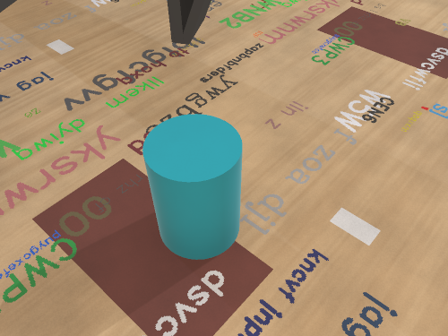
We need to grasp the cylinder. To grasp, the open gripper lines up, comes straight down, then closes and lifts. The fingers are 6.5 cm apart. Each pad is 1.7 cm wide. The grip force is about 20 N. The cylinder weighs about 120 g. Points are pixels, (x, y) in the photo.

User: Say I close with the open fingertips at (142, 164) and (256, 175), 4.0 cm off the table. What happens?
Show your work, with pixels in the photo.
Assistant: Way in: clear.
The fingers overlap it by 2.7 cm from their tips.
Width at the pads: 4.8 cm
Once gripped, the pads press on it head-on.
Weight: about 120 g
Center of mass: (196, 189), 0.9 cm horizontally from the middle of where it's gripped
The pads can hold that.
Answer: It's held firmly, and lifts cleanly.
